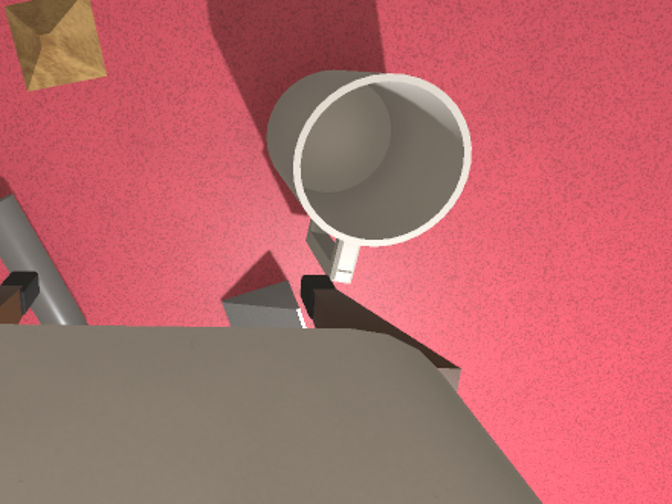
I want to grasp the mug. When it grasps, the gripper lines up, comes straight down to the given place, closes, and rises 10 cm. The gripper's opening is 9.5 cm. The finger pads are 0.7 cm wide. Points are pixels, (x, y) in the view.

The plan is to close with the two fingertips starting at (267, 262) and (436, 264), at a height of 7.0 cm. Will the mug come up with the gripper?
Yes
